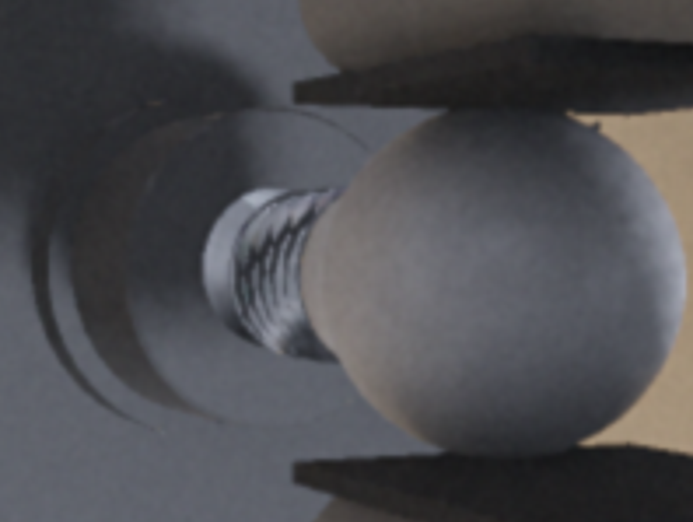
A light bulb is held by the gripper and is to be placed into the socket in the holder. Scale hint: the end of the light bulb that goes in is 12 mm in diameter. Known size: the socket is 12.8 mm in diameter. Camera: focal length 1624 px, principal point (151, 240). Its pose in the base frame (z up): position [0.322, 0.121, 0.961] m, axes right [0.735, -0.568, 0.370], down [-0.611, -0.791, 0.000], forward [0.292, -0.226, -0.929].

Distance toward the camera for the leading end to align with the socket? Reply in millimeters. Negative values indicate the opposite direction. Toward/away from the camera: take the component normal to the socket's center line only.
-5.3

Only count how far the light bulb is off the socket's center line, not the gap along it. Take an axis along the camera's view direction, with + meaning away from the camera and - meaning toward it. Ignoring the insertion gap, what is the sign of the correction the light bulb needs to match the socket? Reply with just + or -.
+

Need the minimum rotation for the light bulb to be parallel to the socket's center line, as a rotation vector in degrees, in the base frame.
[1, 1, 0]

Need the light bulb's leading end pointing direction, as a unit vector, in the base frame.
[0.01, -0.01, -1.00]

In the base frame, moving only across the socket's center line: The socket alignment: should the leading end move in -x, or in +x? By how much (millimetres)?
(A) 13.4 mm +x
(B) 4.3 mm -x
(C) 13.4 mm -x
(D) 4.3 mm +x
D

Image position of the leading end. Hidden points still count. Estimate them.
(302, 273)

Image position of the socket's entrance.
(277, 268)

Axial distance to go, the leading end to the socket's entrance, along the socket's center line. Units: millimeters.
14.8 mm

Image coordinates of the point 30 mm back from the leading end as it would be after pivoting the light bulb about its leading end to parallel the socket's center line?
(561, 284)

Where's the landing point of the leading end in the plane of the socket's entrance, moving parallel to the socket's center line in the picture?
(216, 270)

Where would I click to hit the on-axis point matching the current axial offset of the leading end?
(369, 271)

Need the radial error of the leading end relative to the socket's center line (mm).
5.3 mm
